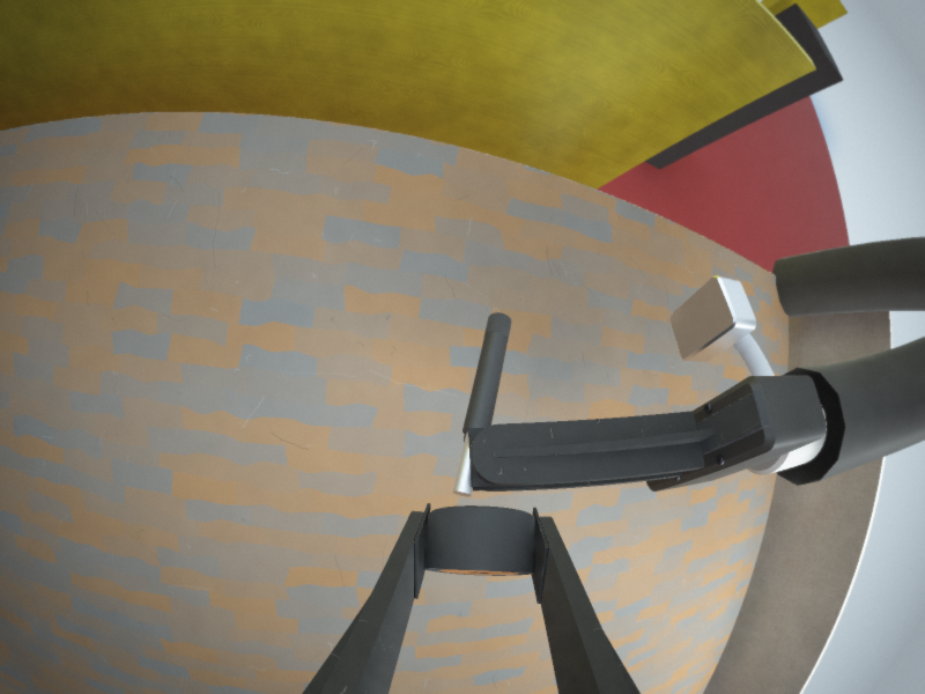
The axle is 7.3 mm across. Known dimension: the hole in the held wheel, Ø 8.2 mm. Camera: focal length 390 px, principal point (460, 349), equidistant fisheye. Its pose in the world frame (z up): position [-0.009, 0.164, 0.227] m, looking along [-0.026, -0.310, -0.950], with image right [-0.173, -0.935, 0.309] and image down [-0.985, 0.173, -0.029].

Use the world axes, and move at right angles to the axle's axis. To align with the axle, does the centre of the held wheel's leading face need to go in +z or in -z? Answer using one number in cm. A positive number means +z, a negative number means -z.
-0.2

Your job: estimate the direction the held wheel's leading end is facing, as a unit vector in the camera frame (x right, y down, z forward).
[0.06, -0.81, 0.58]

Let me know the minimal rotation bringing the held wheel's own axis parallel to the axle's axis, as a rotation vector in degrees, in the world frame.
[-6, -3, -6]

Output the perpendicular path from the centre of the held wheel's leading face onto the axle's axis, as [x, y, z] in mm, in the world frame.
[4.3, 8.0, -2.0]

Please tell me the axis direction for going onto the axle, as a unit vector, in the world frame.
[0.75, -0.51, -0.42]

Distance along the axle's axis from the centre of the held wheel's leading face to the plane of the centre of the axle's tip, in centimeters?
0.7 cm

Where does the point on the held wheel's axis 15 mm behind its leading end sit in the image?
(479, 555)

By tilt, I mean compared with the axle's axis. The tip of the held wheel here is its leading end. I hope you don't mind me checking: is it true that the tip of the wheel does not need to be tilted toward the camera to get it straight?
No

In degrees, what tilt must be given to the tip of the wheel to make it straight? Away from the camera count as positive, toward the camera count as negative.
-2°

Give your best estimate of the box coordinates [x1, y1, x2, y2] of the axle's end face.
[452, 491, 471, 496]

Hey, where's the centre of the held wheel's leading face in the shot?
(481, 516)

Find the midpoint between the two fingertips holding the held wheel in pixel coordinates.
(480, 532)

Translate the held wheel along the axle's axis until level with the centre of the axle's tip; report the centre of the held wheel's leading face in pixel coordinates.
(485, 499)

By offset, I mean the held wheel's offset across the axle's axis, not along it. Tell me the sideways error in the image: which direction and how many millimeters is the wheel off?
Right, 9 mm

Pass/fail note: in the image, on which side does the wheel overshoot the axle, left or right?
Right

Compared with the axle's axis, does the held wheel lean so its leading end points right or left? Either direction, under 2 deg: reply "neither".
left

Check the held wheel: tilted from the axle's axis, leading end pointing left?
yes

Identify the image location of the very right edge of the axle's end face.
(471, 496)

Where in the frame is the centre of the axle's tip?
(461, 494)
